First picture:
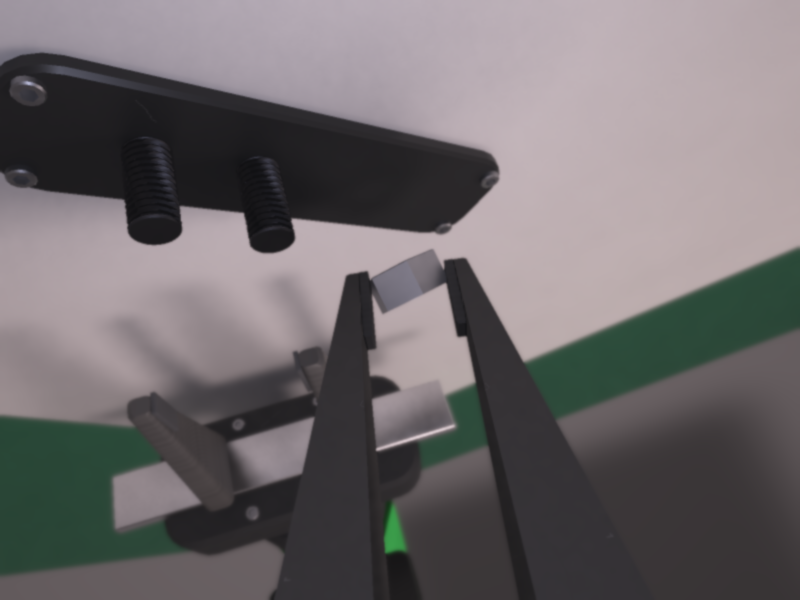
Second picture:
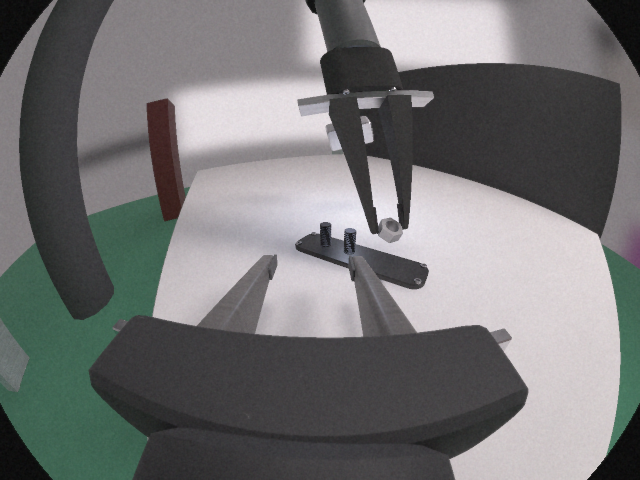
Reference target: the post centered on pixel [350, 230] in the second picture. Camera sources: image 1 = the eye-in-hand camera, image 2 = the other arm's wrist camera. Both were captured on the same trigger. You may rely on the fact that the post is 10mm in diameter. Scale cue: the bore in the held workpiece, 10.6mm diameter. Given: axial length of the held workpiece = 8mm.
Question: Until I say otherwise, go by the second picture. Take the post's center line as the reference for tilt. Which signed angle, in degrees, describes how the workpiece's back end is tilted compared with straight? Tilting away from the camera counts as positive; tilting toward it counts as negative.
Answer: -19.8°
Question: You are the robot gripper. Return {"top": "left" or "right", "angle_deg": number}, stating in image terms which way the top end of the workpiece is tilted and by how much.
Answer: {"top": "right", "angle_deg": 16.3}
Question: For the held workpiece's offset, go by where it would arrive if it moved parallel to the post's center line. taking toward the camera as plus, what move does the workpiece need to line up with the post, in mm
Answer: -10 mm
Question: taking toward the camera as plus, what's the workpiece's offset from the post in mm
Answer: +10 mm
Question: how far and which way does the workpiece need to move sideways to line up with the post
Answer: 29 mm left
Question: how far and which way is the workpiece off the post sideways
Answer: 29 mm right
